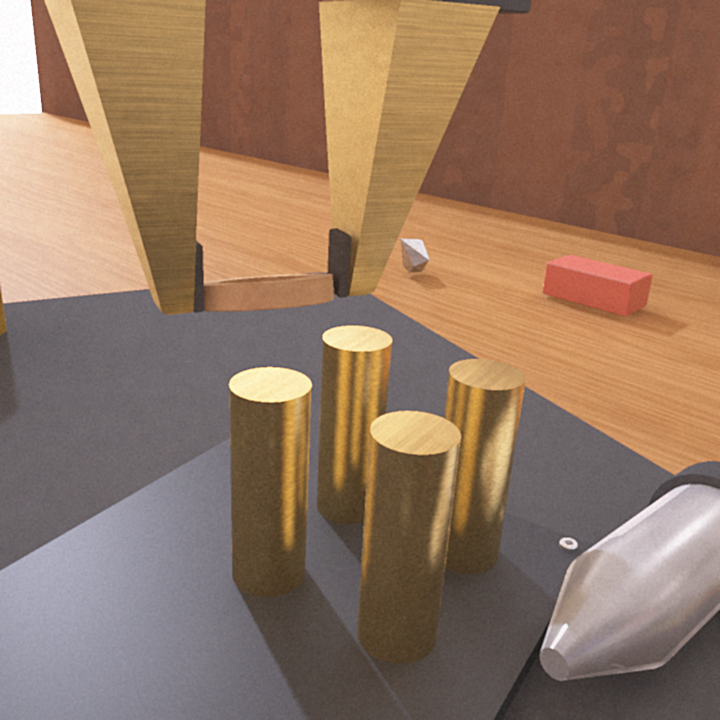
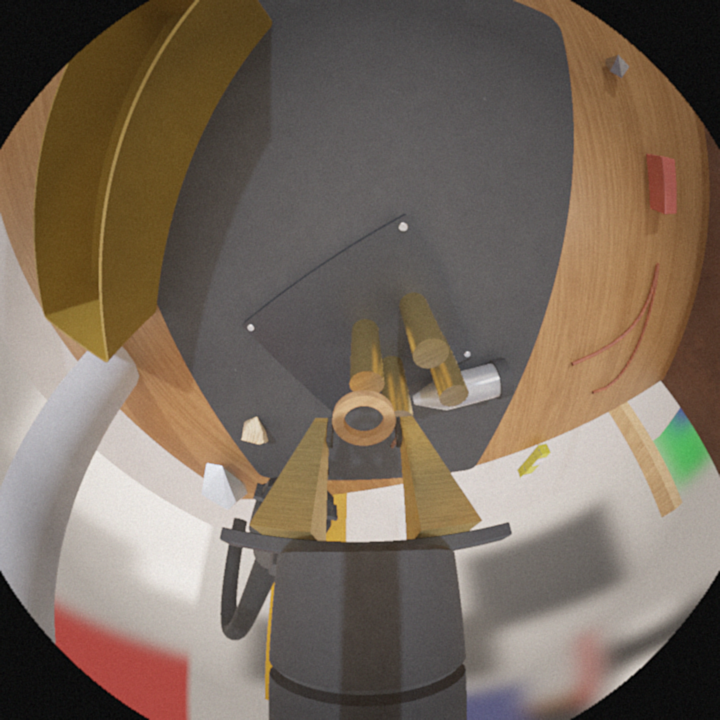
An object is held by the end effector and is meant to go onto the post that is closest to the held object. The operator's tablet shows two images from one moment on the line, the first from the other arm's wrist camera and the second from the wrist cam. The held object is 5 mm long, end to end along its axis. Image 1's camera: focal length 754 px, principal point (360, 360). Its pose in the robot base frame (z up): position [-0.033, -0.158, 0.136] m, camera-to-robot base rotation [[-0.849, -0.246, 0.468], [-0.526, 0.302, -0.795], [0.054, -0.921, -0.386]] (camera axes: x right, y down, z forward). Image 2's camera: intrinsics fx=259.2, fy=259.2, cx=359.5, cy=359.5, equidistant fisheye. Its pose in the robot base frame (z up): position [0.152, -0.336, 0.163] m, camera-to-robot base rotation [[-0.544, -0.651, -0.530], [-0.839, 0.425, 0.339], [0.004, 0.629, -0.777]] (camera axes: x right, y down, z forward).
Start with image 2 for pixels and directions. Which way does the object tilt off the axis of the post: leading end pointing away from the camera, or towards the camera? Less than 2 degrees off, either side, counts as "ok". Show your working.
If it were straight, the object would be seen about 51° from end-on
It's seen about 37° from end-on
Its back end leans 51 - 37 = 14° towards the camera, so its leading end points away from the camera
Answer: Away
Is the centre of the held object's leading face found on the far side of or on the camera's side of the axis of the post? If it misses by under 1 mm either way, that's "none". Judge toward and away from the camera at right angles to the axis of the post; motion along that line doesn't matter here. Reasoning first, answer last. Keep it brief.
Image 2: leading end at (363, 415), post at (367, 384)
Image 1: leading end at (265, 303), post at (270, 383)
Let g be the gap along the axis, d the offset away from image 2's camera, and s the offset to the right in image 2
s ≈ -2.1 mm
In image 2 it looks 15.7 mm out along the axis: 0.7 g + 0.71 d + 0.01 s = 15.7
In image 1 it looks 17.7 mm out along the axis: 0.91 g - 0.39 d + 0.15 s = 17.7
Solving: g = 20.6 mm, d = 1.8 mm
Answer: Far side
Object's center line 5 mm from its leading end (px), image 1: (263, 281)
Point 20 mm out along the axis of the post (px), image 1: (271, 302)
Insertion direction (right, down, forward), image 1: [-0.05, 0.92, 0.39]
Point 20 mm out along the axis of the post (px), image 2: (368, 412)
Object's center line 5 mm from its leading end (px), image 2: (364, 422)
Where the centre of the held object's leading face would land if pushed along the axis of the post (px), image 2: (363, 386)
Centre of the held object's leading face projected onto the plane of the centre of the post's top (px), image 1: (265, 388)
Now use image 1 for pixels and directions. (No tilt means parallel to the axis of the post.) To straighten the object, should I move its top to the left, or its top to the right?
Top to the right
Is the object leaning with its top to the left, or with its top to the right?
Top to the left
